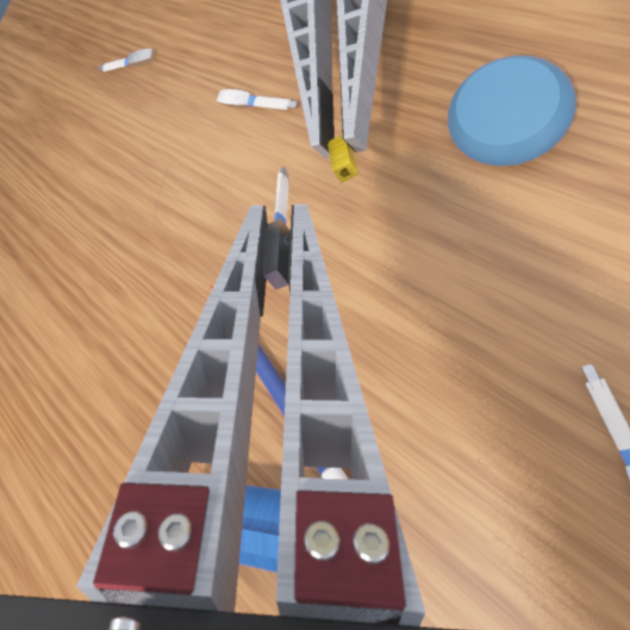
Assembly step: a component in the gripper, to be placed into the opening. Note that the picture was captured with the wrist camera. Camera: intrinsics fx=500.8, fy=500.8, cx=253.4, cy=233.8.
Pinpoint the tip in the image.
[284, 170]

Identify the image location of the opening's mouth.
[345, 173]

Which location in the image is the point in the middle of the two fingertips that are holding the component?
[280, 224]

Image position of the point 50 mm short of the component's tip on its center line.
[277, 256]

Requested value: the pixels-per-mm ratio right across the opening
2.3

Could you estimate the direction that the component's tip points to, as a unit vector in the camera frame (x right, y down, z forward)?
[0.09, -0.65, 0.76]

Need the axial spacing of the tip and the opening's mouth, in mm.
17.8 mm

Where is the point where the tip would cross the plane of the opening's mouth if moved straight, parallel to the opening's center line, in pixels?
[283, 145]

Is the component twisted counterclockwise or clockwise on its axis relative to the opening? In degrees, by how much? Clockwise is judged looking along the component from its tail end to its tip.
Unclear from this view: probably between 11° clockwise and 23° counterclockwise. I'd look again from closer, or from another side.

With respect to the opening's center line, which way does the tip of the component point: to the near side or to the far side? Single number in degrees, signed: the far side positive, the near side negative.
2

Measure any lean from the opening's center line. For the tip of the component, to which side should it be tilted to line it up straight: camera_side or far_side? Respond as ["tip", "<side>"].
["tip", "camera_side"]

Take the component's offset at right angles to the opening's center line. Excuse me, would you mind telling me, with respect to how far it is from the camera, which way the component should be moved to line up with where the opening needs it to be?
Farther from the camera

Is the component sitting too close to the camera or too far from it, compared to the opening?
Too close

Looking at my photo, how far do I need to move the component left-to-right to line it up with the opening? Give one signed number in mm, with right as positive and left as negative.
+24.8 mm

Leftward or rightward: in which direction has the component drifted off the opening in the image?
Leftward

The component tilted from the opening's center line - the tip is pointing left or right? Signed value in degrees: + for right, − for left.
3

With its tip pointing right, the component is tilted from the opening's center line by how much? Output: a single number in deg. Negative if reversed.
3
